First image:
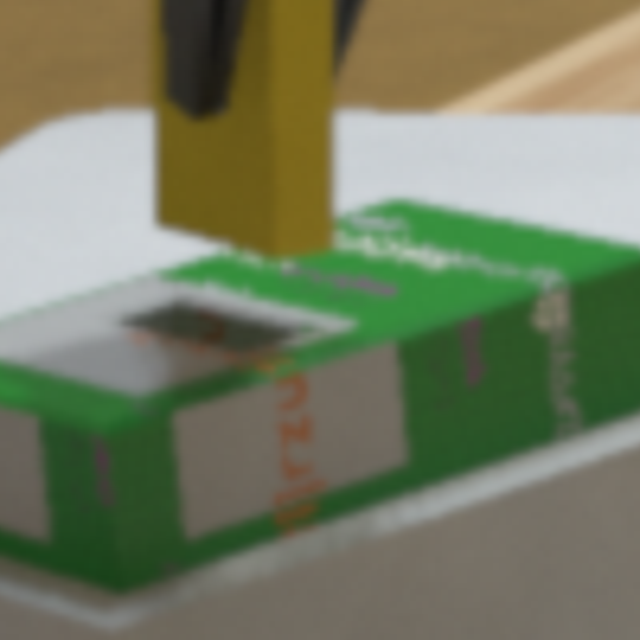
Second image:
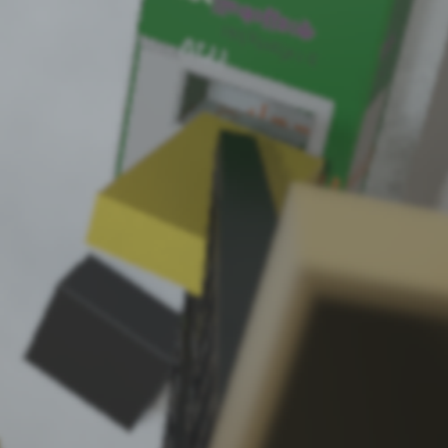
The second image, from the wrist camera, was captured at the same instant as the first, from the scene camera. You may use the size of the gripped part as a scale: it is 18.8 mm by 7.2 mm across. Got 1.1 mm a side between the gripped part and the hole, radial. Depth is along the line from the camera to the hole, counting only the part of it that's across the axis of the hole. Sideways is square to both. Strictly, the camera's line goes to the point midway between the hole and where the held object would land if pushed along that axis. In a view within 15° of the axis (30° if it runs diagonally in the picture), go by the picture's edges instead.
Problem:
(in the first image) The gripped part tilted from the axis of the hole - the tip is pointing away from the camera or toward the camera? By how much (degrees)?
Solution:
2° toward
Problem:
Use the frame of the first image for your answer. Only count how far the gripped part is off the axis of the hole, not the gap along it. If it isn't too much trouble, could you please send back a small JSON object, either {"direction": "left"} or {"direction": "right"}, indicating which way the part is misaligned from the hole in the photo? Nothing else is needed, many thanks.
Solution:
{"direction": "right"}
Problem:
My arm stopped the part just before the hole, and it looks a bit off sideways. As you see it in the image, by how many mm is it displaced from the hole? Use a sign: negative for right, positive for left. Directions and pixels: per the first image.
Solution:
-4.1 mm
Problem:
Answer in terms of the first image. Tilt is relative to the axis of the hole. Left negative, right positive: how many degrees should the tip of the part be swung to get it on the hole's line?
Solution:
4°
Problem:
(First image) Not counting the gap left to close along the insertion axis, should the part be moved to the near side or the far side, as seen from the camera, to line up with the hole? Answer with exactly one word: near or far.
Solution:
far
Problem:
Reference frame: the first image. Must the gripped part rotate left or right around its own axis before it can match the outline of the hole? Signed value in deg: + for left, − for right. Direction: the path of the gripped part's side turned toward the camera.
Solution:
-3
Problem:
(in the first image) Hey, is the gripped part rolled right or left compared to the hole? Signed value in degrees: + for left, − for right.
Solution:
+3
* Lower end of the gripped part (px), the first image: (243, 238)
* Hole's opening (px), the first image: (208, 322)
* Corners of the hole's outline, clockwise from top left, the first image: (103, 317), (175, 294), (317, 327), (243, 351)
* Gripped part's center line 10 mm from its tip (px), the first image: (242, 135)
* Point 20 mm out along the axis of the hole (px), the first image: (189, 123)
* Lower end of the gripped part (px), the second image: (256, 156)
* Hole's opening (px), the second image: (241, 121)
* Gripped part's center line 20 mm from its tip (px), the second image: (205, 205)
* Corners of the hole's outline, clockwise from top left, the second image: (184, 72), (312, 116), (299, 171), (174, 125)
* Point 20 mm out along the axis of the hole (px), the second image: (187, 173)
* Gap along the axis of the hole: 9.3 mm
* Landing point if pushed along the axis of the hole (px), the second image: (279, 133)
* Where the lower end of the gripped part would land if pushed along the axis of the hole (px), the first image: (252, 331)
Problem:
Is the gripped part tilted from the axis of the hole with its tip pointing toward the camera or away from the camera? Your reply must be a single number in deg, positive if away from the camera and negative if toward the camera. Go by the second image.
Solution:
+5
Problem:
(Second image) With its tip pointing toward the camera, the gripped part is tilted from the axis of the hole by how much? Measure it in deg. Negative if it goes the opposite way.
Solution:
-5
